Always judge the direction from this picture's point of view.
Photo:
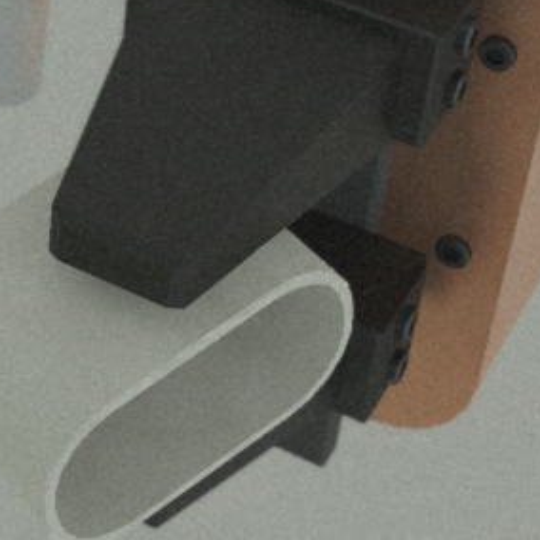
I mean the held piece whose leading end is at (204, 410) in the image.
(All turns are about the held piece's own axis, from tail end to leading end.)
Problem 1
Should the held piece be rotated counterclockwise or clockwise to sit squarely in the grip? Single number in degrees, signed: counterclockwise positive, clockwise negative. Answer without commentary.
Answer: -14

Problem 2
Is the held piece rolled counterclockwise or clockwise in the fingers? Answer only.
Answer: counterclockwise
